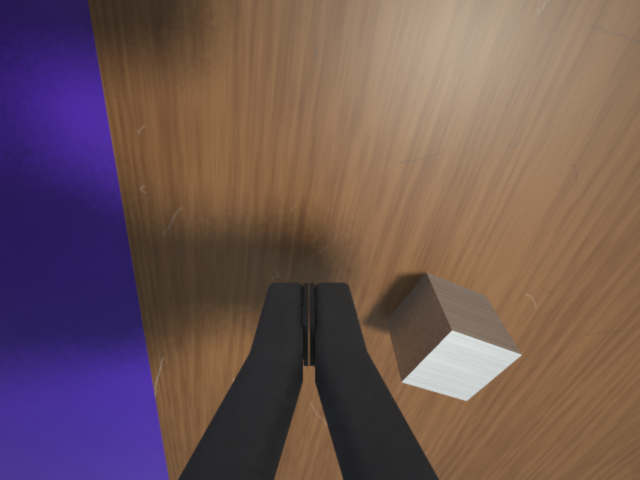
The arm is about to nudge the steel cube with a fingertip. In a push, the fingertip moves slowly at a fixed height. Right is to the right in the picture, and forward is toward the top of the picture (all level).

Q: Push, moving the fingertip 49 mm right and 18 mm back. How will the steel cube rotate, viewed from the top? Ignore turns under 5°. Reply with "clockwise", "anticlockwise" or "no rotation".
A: clockwise

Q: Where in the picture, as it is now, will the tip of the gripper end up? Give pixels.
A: (466, 343)

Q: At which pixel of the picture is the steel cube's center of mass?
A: (446, 336)

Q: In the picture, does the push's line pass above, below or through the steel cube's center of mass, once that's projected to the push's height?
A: Above it

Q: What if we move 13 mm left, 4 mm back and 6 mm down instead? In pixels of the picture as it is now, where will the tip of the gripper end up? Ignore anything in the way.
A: (266, 298)

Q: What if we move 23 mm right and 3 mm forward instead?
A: (391, 295)
